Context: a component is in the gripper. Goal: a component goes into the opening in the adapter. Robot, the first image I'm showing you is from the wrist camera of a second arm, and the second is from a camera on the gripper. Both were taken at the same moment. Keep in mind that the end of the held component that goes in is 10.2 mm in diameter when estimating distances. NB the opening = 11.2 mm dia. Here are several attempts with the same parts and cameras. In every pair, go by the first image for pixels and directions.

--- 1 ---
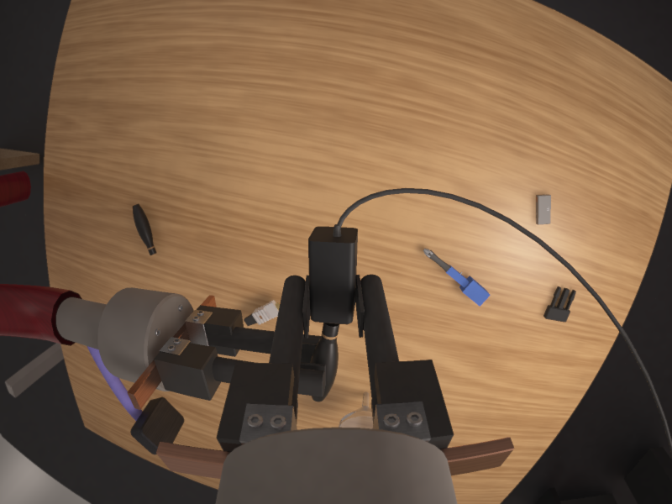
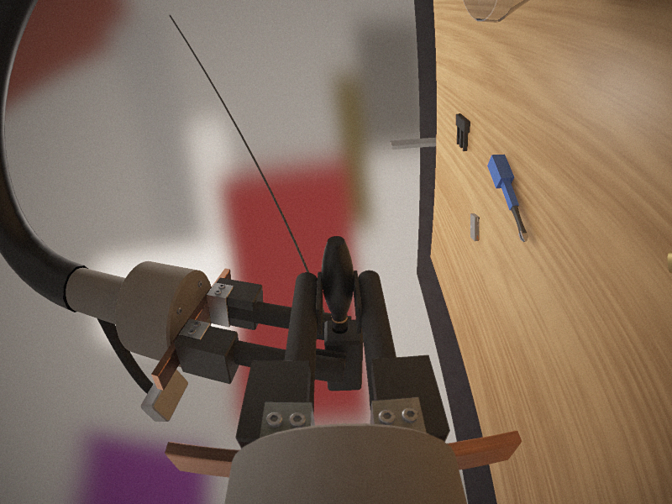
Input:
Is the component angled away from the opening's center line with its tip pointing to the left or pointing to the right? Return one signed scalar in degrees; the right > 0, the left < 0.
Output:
8
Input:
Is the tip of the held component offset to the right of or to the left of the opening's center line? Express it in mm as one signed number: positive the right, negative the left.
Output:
-3
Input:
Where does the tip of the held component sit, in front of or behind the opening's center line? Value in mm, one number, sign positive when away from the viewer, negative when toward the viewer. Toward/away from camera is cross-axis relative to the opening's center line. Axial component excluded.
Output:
0
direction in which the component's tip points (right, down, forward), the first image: [0.15, -0.91, -0.38]

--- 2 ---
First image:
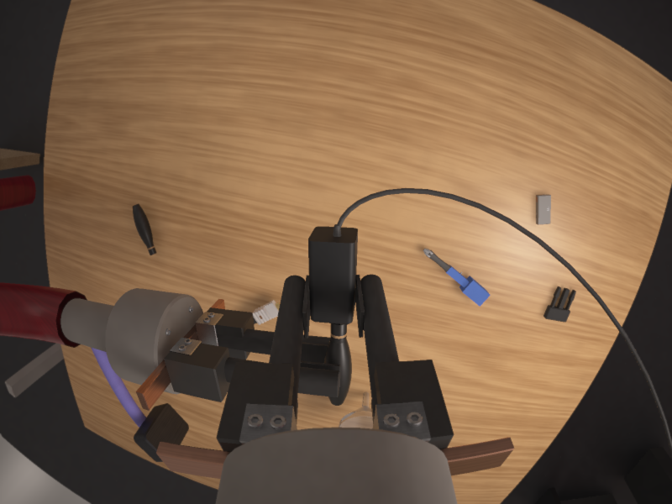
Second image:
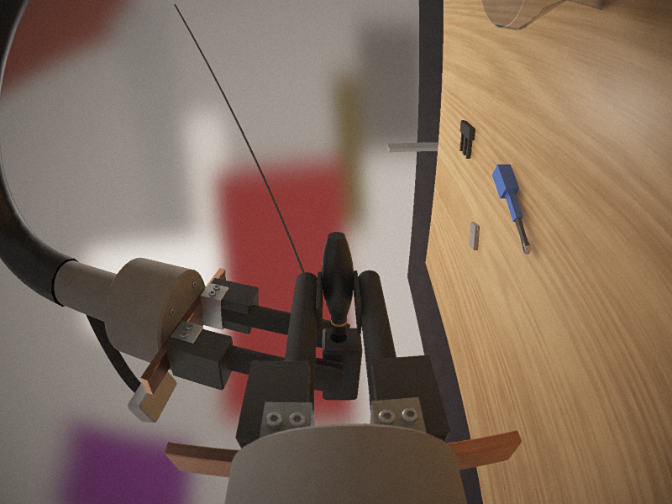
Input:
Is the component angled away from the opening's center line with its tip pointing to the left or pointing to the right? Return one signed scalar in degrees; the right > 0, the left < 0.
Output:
0
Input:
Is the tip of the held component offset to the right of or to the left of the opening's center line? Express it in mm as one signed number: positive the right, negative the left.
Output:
2
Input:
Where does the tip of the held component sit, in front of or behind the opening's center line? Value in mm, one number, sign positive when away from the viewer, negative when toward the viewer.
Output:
0
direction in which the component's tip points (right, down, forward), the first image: [0.02, -0.94, -0.33]
